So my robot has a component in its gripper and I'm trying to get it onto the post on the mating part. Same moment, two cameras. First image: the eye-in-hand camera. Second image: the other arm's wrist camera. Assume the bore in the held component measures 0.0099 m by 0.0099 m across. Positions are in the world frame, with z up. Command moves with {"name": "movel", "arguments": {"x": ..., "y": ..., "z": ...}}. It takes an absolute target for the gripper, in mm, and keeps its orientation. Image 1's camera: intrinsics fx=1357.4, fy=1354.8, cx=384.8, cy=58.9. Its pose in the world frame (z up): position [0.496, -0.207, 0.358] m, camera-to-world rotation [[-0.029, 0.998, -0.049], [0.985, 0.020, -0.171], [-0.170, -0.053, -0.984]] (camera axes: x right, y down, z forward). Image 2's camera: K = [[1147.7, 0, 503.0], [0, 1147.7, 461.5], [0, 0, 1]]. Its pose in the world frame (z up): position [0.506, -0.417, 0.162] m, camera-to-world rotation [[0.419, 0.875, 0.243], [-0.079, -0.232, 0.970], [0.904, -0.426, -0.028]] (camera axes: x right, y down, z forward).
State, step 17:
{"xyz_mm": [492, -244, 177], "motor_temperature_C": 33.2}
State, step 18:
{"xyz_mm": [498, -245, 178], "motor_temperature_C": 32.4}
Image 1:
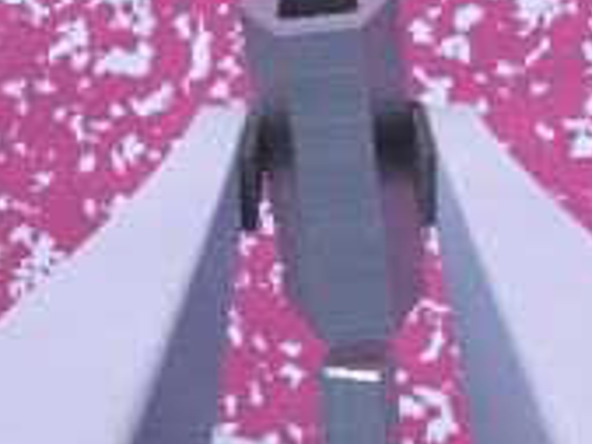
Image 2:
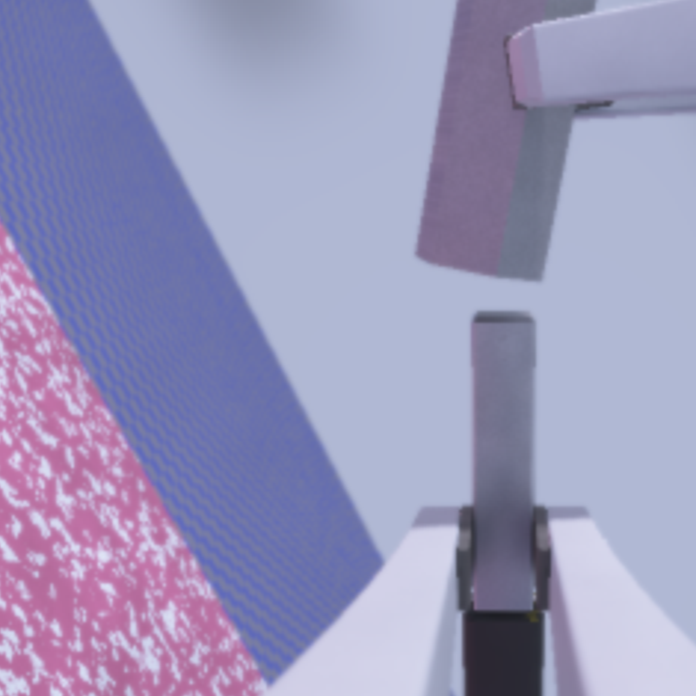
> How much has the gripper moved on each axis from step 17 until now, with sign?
[6, -1, 1]
